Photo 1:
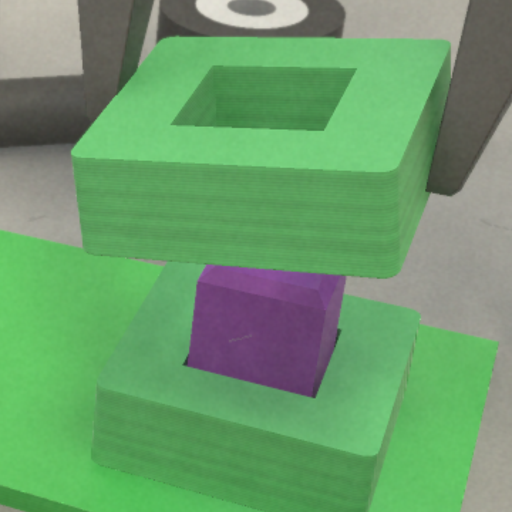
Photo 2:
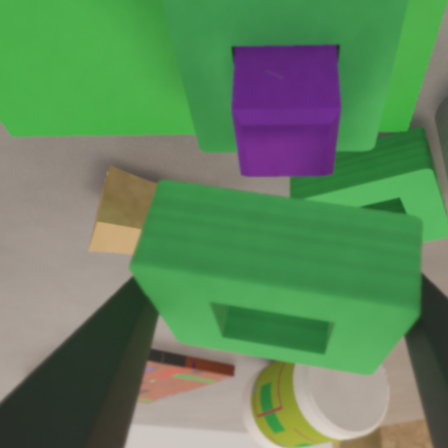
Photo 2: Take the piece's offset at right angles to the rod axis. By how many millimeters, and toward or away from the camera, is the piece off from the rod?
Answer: 9.6 mm away from the camera.

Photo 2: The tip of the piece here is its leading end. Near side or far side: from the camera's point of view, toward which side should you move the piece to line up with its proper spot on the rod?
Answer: Near side

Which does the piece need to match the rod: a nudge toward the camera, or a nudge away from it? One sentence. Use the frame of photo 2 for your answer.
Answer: It needs a nudge toward the camera.

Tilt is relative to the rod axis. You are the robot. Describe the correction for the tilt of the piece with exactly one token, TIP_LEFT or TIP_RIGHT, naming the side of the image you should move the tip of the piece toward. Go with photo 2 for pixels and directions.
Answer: TIP_LEFT

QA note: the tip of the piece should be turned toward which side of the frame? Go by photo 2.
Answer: Left

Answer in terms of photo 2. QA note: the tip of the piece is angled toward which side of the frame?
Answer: Right
